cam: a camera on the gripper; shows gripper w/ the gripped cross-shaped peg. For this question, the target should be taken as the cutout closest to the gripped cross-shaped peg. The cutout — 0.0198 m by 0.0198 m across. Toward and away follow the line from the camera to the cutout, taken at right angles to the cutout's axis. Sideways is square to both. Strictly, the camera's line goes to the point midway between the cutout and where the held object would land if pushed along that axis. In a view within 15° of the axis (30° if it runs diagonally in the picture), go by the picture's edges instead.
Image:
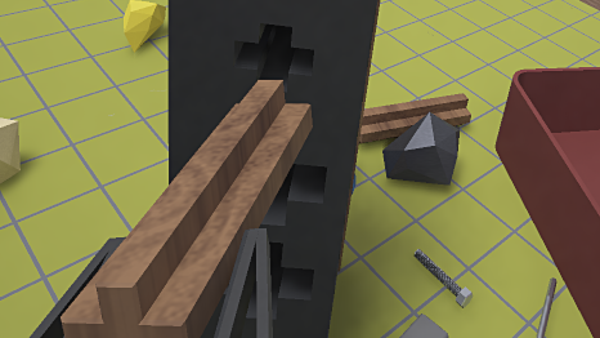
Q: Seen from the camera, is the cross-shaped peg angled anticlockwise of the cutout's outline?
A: Yes
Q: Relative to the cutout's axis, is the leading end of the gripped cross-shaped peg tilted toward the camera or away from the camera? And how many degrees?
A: 7.3° away
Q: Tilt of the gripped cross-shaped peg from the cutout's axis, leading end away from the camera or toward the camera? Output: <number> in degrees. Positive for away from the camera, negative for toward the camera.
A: 7.3
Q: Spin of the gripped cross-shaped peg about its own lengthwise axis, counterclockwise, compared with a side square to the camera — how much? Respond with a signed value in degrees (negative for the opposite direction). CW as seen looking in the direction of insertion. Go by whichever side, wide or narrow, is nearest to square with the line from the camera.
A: 35.7
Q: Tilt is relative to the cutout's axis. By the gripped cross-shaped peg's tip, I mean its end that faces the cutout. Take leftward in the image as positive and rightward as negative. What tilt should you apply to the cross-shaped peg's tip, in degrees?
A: 10.0°
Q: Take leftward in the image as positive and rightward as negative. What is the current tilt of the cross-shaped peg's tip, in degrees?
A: -10.0°
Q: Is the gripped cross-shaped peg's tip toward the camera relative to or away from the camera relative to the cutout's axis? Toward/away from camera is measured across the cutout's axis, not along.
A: away
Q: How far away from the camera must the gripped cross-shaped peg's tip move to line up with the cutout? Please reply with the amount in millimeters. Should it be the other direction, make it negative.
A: -2.1
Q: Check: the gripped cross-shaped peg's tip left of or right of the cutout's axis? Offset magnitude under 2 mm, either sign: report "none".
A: right
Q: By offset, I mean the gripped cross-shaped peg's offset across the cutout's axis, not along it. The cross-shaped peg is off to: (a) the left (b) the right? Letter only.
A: b
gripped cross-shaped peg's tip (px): (275, 114)
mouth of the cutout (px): (273, 58)
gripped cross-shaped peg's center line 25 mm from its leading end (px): (233, 175)
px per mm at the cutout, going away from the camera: 3.3
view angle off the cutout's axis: 34.7°
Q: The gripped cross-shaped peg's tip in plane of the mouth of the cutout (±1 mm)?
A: no
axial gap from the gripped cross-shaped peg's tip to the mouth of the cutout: 18.3 mm
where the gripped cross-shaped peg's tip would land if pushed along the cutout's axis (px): (288, 69)
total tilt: 12.4°
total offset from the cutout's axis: 4.7 mm
